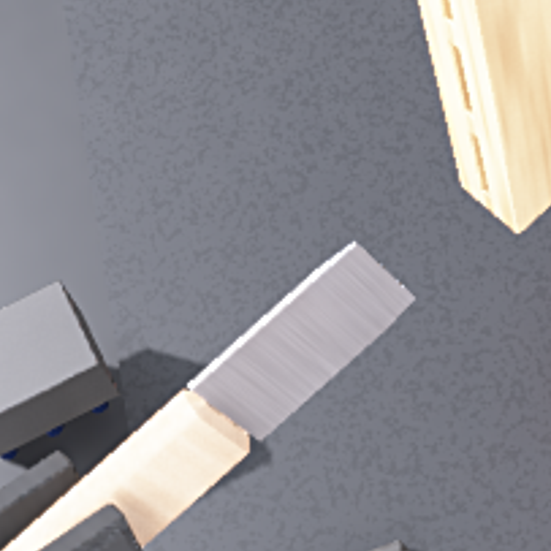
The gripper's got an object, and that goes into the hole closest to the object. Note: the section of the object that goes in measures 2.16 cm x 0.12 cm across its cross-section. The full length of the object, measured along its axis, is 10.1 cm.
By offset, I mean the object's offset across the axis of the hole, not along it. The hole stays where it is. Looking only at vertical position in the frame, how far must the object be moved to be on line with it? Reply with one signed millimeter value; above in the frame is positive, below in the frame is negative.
+2.9 mm

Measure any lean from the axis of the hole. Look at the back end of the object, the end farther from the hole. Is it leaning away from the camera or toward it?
Away

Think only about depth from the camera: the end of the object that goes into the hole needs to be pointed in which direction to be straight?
Away from the camera
